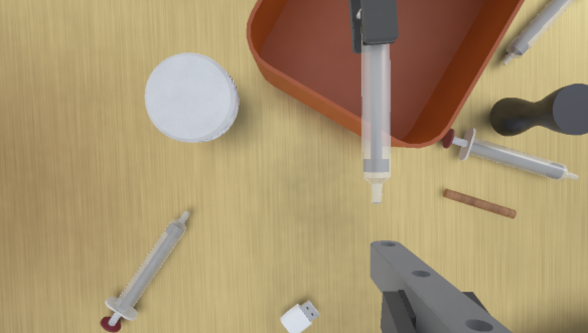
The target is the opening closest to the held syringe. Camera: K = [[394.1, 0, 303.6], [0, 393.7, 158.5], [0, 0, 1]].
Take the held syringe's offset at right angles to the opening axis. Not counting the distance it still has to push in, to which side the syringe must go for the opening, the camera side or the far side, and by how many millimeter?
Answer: To the camera side, 2.9 mm.
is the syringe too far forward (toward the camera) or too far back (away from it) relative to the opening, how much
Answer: too far back, 2.9 mm
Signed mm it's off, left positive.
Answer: 5.5 mm
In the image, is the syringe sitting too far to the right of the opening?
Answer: No
